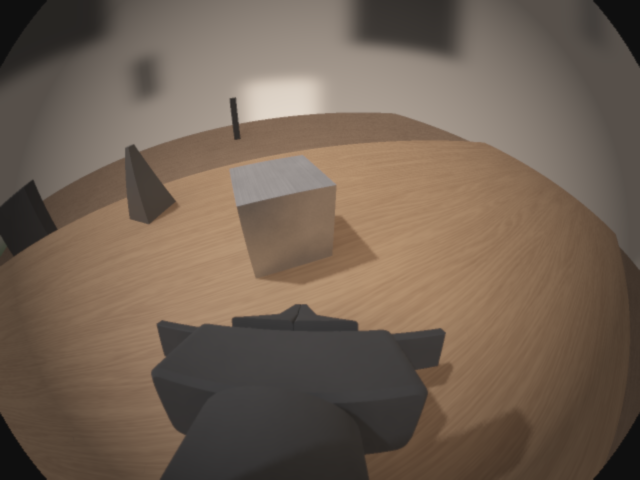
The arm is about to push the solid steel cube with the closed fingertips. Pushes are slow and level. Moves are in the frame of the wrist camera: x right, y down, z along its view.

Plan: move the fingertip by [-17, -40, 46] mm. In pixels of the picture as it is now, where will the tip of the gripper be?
[284, 246]

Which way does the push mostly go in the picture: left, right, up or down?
up

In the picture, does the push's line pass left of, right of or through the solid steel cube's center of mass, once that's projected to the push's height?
Through it

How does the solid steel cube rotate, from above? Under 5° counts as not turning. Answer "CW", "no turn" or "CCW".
no turn

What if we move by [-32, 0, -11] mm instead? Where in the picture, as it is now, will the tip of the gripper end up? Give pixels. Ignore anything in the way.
[245, 318]
